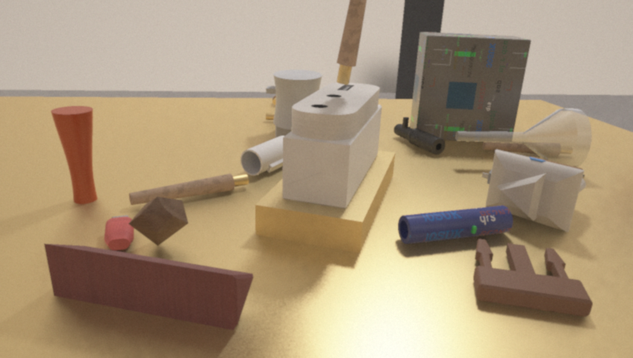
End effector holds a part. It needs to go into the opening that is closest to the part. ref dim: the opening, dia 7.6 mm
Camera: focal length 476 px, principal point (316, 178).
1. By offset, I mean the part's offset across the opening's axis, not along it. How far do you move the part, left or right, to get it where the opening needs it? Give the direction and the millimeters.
4.2 mm left
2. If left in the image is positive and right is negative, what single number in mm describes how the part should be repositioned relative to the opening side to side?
+4.2 mm
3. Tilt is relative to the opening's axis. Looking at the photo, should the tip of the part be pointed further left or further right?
It should be pointed further right.
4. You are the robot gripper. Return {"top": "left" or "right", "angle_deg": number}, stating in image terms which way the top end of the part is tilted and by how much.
{"top": "right", "angle_deg": 7.5}
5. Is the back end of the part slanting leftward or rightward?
It slants rightward.
